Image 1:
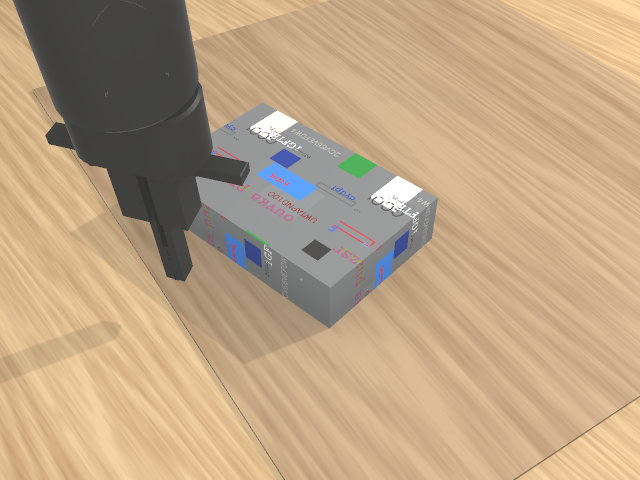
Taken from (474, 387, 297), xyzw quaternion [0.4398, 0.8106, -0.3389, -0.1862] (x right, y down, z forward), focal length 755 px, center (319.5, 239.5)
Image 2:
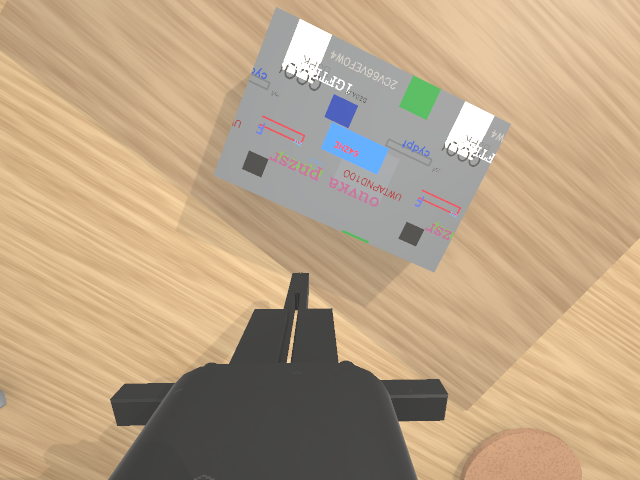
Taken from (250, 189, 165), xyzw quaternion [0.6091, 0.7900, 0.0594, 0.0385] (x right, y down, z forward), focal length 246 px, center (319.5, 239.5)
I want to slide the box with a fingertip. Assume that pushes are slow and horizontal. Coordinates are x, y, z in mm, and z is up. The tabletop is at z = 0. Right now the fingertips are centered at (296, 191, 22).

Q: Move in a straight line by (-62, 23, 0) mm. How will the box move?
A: It slides, and turns counterclockwise by about 15° (seen from above).

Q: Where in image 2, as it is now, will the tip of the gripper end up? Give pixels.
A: (367, 188)
